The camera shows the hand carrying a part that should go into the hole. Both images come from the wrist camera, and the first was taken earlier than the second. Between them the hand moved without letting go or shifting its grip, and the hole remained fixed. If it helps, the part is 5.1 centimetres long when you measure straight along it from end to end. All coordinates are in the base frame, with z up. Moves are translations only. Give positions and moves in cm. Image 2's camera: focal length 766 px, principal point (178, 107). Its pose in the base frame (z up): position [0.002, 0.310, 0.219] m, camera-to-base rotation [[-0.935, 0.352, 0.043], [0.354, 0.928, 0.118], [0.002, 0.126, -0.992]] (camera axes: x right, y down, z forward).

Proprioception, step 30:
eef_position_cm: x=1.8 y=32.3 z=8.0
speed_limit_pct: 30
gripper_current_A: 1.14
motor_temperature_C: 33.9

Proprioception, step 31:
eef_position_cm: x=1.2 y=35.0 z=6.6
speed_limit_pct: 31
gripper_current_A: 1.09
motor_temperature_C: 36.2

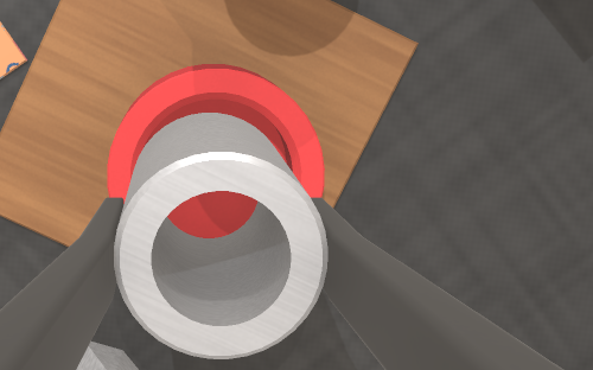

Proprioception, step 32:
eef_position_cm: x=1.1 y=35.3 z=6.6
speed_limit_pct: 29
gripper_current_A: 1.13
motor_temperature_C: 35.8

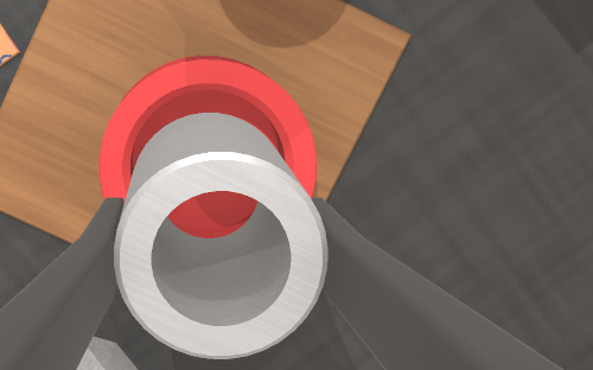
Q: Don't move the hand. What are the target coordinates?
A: x=1.1 y=35.3 z=6.6
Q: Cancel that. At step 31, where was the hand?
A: x=1.2 y=35.0 z=6.6
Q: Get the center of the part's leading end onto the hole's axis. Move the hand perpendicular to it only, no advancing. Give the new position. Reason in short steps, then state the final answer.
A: Now at x=1.1 y=35.3 z=6.6
Move by x=-0.1 y=-0.1 z=0.0
x: 1.1 - 0.1 = 1.0
y: 35.3 - 0.1 = 35.2
z: 6.6 + 0.0 = 6.6
=> x=1.0 y=35.2 z=6.6
